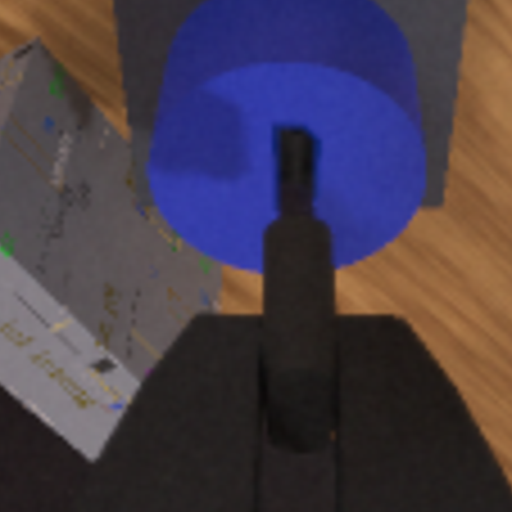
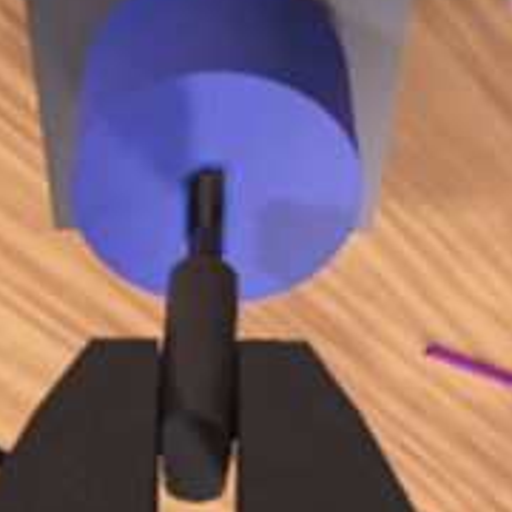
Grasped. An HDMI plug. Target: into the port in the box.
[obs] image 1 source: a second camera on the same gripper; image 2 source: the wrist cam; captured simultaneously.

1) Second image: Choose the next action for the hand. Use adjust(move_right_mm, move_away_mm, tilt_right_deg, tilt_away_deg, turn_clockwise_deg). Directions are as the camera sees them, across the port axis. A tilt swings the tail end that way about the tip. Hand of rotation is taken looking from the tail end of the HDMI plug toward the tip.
adjust(0.0, 0.1, 2, 1, 0)
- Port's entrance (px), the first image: (296, 168)
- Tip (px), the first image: (295, 220)
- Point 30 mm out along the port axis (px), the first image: (294, 321)
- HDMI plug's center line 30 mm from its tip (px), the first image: (300, 395)
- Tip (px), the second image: (205, 265)
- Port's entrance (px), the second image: (205, 210)
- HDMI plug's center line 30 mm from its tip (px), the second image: (196, 440)
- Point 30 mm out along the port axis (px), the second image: (204, 373)
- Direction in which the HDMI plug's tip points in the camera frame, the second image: [0.04, -0.78, 0.63]
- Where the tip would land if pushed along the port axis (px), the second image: (205, 209)
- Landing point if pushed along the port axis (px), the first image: (296, 169)
